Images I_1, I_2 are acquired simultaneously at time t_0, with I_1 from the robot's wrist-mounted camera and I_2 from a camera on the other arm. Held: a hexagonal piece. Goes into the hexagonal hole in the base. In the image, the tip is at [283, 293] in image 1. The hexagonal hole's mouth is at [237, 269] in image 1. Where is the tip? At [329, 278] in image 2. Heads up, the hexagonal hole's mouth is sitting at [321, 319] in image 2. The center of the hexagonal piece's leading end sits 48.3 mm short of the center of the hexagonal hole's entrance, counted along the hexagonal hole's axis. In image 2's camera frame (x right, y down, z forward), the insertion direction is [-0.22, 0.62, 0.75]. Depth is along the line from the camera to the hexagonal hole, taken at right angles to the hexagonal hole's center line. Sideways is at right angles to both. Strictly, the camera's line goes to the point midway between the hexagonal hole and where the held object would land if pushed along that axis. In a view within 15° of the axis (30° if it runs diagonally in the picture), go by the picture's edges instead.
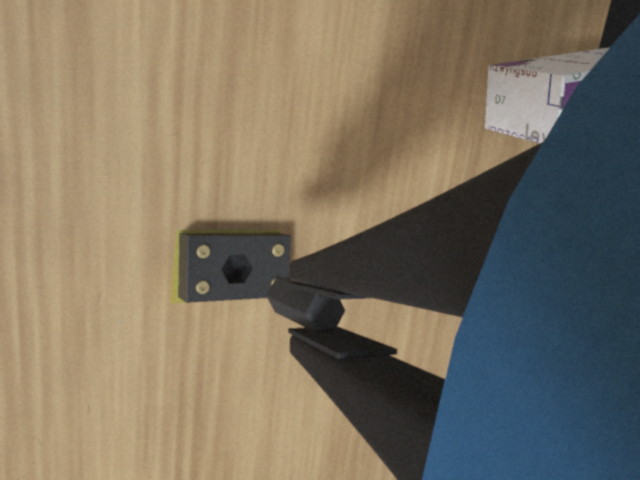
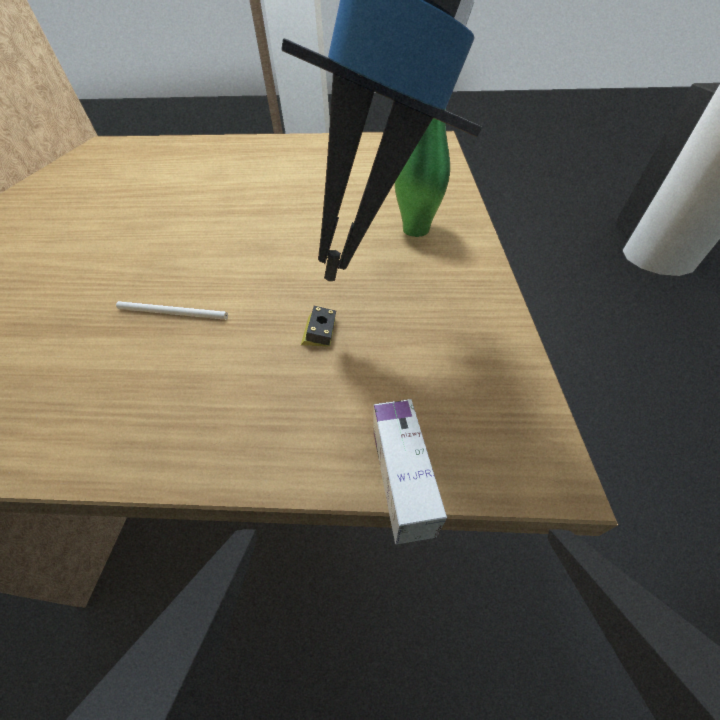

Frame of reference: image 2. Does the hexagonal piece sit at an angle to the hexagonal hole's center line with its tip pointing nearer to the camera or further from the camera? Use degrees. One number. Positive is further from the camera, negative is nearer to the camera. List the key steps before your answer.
If it were straight, the hexagonal piece would be seen about 53° from end-on
It's seen about 53° from end-on
Its back end leans 53 - 53 = 0°
So: 0
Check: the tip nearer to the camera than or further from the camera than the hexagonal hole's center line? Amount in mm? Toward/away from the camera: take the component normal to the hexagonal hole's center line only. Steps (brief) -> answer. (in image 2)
Image 2: tip at [329, 278], hexagonal hole at [321, 319]
Image 1: tip at [283, 293], hexagonal hole at [237, 269]
Let g be the gap along the axis, d the offset away from image 2's camera, and s the offset to the right in image 2
s ≈ -0.2 mm
In image 2 it looks 37.4 mm out along the axis: 0.72 g + 0.69 d = 37.4
In image 1 it looks 14.9 mm out along the axis: 0.37 g - 0.85 d - 0.38 s = 14.9
Solving: g = 48.4 mm, d = 3.6 mm
So: Further, 3.6 mm
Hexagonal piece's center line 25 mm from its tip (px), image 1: [324, 311]
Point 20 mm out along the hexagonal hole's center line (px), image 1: [258, 277]
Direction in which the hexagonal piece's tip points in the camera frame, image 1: [-0.47, -0.10, 0.88]
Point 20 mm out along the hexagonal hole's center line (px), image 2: [324, 304]
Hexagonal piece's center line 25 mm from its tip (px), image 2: [334, 254]
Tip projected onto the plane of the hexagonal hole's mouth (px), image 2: [322, 317]
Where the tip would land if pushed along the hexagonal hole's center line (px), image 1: [227, 270]
